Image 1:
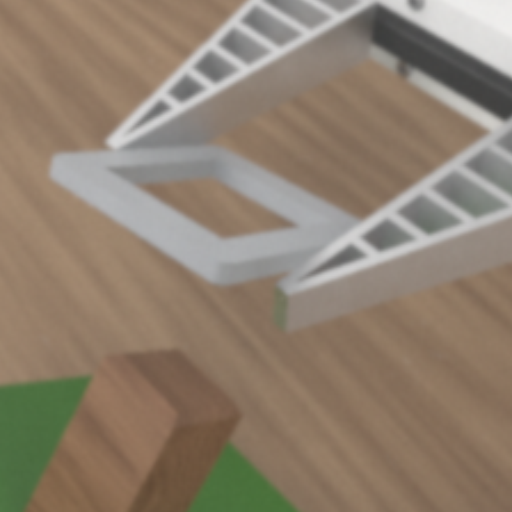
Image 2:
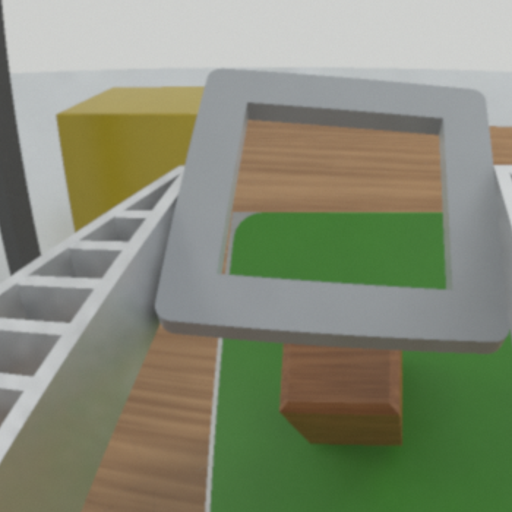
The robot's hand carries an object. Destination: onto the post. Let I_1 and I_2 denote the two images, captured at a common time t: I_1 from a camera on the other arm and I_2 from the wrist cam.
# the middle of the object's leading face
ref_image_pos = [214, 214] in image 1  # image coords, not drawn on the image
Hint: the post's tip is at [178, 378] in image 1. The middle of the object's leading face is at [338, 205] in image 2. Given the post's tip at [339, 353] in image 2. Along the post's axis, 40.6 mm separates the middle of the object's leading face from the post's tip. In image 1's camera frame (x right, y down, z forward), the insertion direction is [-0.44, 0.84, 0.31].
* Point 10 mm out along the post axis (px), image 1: [198, 342]
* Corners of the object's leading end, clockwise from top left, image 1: [44, 174], [211, 161], [379, 253], [217, 288]
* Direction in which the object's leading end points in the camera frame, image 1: [-0.24, 0.91, 0.35]
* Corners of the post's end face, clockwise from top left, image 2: [293, 306], [390, 307], [389, 403], [288, 401]
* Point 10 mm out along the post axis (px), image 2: [335, 340]
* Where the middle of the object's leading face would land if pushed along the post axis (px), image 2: [356, 293]
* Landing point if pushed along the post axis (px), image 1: [129, 375]

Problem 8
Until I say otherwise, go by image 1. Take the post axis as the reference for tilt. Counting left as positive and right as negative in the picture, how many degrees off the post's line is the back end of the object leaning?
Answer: 12°

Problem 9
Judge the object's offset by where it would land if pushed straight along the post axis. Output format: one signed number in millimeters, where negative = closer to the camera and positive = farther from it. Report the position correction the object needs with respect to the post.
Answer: 9.3

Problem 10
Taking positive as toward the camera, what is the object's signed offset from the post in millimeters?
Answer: +9.3 mm

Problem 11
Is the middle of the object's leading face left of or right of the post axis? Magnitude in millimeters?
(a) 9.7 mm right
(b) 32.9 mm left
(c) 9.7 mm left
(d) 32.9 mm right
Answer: c

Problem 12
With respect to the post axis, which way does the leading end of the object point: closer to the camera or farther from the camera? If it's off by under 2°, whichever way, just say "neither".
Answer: Farther

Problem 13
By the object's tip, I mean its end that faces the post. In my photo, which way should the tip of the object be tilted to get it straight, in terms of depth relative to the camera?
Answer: Toward the camera
